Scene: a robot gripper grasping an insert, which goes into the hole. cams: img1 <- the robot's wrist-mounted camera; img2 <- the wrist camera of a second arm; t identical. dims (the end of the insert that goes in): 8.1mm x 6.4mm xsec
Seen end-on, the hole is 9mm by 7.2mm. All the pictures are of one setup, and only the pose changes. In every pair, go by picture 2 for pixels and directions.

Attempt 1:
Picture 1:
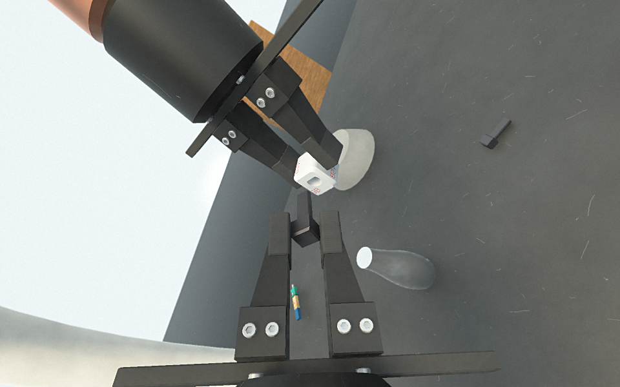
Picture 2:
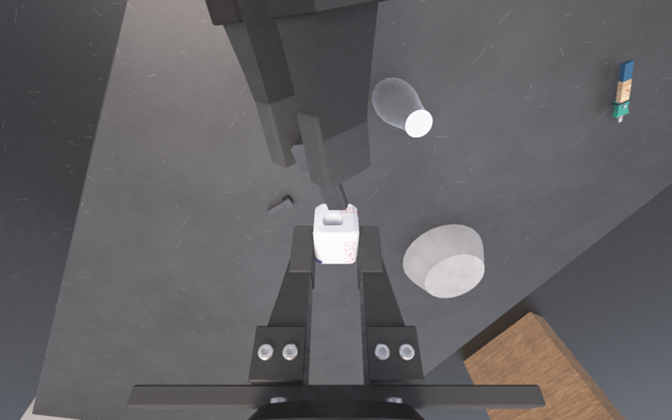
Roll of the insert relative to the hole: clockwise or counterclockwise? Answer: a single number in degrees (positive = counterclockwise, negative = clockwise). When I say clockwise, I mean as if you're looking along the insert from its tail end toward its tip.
-16.6

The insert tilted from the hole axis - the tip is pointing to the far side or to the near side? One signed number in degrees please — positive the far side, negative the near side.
0.9

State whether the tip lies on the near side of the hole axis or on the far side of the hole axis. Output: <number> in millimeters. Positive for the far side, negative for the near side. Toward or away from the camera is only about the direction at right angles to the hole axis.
-3.6

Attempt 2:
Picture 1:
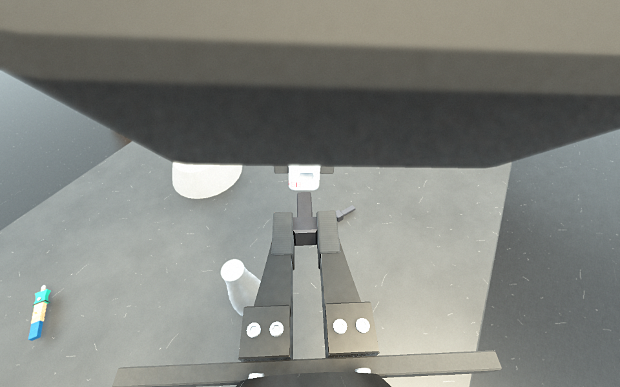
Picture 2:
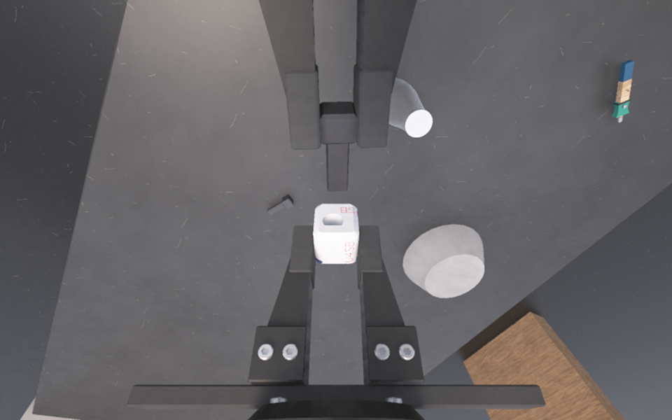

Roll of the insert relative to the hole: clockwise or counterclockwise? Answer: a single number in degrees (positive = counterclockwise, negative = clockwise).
3.0

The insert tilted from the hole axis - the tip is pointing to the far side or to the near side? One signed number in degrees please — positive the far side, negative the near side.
0.0

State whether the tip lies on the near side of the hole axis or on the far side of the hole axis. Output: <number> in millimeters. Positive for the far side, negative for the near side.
0.1

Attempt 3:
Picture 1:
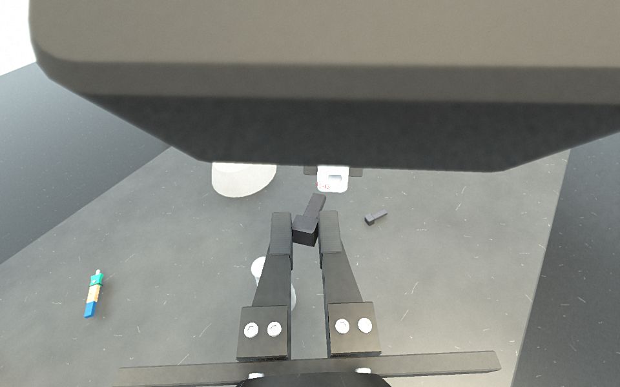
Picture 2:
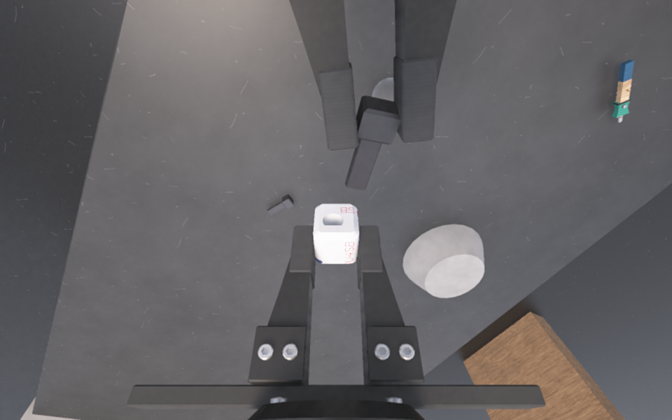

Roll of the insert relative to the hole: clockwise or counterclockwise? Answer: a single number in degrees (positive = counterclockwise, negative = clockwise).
-0.1

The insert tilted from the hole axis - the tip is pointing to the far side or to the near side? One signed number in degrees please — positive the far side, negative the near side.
0.6

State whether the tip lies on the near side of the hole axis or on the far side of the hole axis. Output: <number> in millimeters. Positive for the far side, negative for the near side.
-1.6

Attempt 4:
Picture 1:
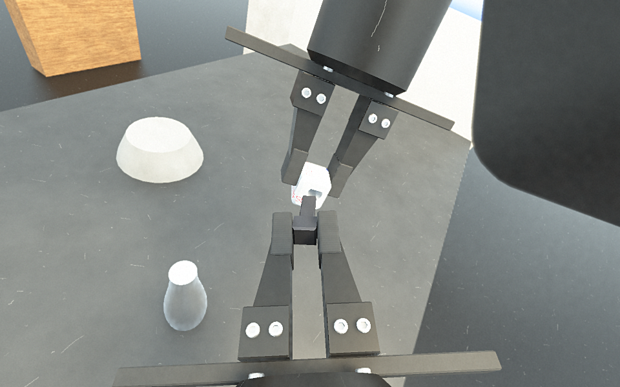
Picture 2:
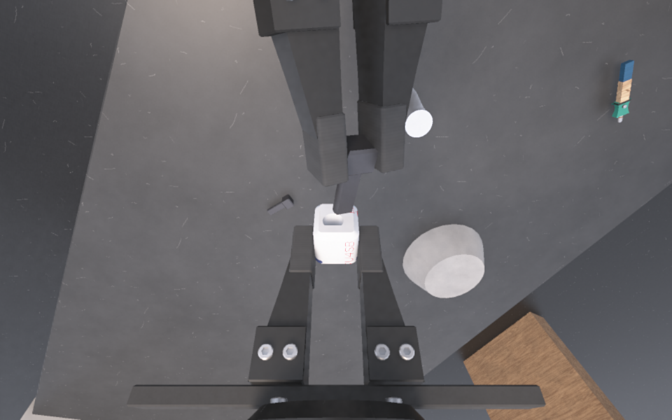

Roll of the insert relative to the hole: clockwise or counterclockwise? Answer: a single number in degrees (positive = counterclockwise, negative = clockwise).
22.7

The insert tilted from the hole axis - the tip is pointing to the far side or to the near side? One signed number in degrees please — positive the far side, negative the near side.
0.9

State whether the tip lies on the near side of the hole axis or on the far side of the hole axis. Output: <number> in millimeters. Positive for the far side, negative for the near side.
0.1

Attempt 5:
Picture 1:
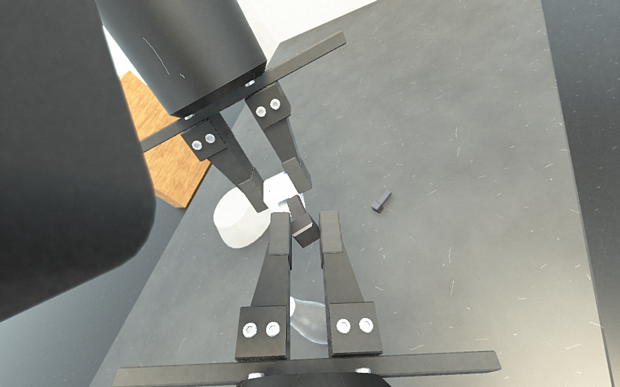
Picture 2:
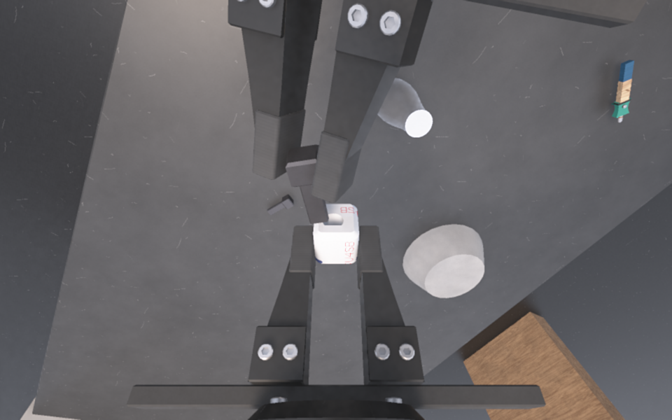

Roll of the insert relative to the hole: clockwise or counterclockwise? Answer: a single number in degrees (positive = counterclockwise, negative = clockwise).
2.6

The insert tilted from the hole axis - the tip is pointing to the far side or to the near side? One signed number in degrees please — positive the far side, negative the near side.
0.0

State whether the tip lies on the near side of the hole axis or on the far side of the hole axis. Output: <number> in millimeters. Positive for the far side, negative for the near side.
-1.7
